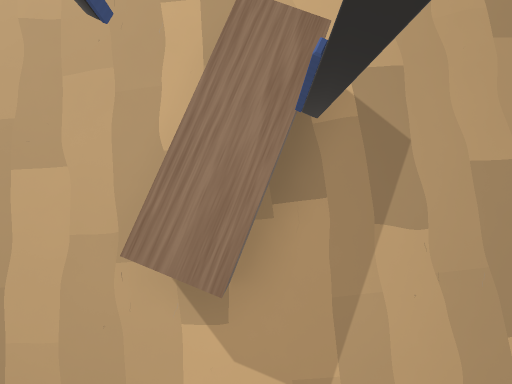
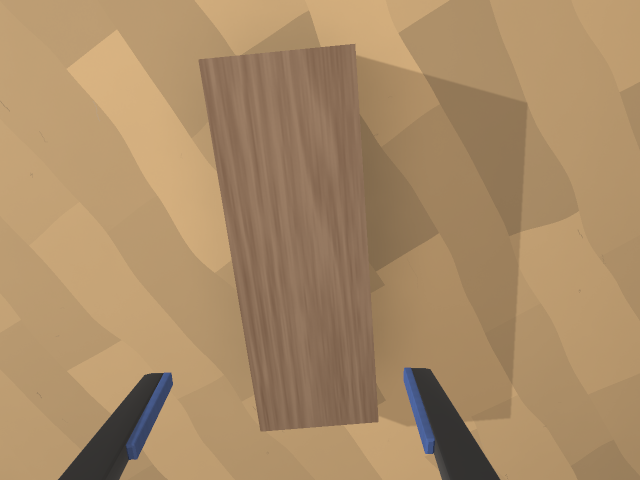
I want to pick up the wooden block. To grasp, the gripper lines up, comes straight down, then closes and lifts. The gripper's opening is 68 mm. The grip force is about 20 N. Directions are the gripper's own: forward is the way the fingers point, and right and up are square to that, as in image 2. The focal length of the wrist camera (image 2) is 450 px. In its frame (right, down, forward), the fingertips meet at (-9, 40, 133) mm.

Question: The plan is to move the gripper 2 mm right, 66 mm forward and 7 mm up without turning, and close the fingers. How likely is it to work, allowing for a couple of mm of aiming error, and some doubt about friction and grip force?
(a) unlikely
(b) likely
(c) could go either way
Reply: a

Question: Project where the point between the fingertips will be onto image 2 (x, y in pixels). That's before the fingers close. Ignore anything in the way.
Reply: (300, 268)

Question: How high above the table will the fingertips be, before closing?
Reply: 55 mm
